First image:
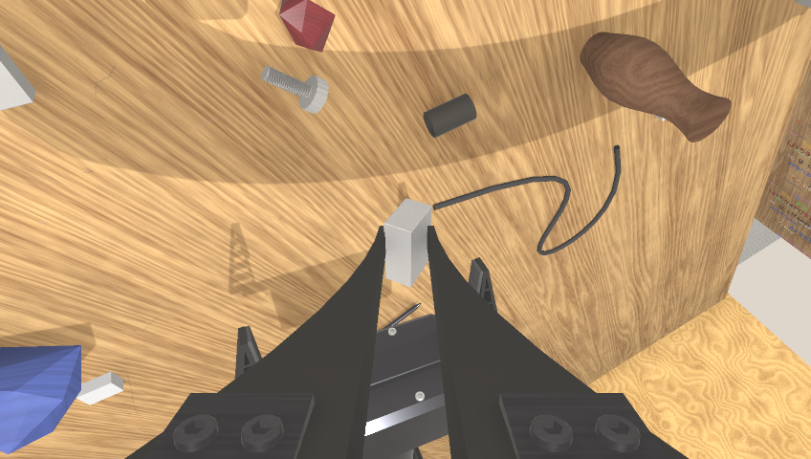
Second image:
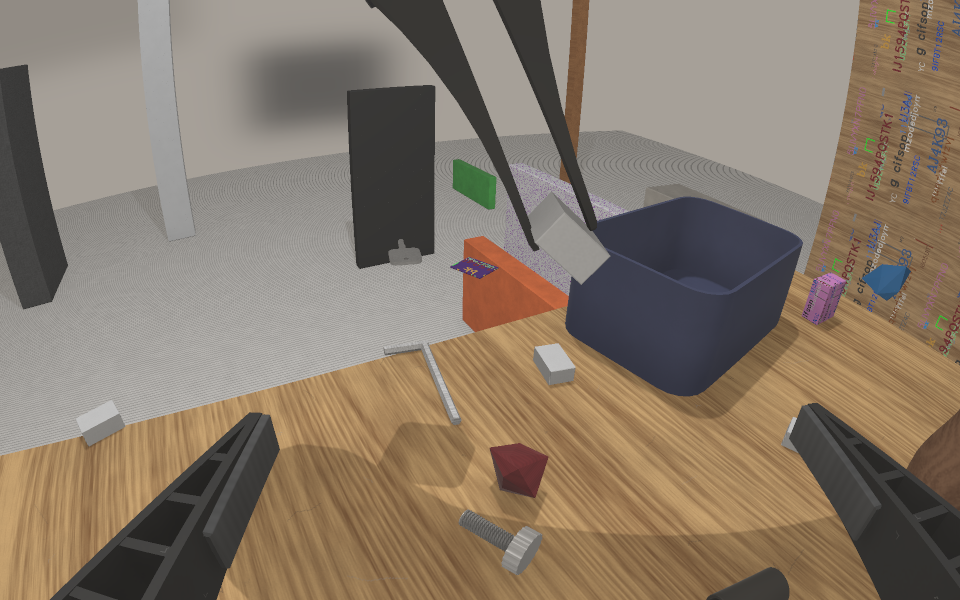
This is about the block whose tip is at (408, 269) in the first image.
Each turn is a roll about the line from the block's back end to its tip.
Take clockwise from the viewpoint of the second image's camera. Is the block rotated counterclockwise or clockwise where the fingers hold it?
Counterclockwise
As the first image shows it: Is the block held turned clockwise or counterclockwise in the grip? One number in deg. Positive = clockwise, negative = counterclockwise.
27
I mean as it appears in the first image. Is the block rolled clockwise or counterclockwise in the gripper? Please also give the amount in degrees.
Clockwise, 27°
